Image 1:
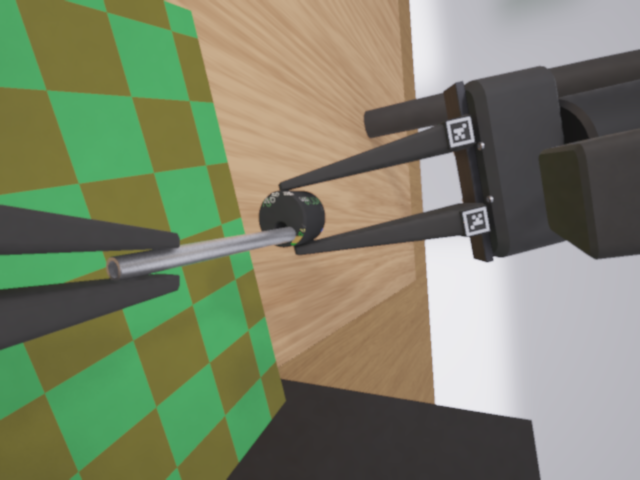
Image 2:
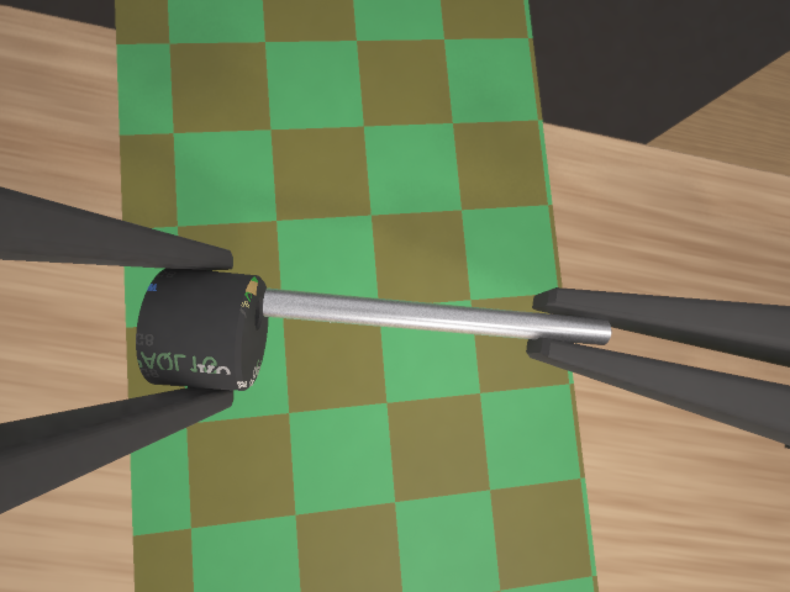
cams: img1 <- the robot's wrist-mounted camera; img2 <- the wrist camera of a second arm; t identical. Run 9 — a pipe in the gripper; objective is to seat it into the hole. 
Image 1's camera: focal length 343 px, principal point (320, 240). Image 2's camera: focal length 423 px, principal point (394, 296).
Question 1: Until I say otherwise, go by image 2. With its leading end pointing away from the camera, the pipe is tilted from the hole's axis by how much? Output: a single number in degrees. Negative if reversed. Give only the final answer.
-1
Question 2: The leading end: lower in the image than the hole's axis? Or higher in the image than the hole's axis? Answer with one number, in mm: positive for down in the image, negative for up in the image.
-4
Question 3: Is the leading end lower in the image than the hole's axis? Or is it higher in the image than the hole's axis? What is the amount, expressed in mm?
higher, 4 mm
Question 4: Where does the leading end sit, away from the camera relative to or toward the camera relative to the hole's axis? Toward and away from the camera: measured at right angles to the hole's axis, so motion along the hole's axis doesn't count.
toward
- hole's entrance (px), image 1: (280, 229)
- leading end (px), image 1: (289, 234)
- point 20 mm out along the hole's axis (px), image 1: (260, 232)
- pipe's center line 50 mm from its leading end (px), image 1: (230, 246)
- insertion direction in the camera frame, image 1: [0.46, -0.12, 0.88]
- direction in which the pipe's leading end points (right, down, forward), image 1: [0.47, -0.12, 0.87]
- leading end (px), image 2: (266, 302)
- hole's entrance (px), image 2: (259, 313)
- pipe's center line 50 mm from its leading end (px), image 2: (435, 317)
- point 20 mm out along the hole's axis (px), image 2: (324, 319)
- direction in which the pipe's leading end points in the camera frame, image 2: [-0.99, -0.09, -0.10]
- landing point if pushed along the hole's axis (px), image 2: (254, 301)
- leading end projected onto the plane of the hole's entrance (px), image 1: (292, 233)
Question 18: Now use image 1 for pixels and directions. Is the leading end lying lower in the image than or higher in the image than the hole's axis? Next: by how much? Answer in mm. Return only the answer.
lower, 4 mm
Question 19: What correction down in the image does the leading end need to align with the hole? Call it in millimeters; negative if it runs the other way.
-4
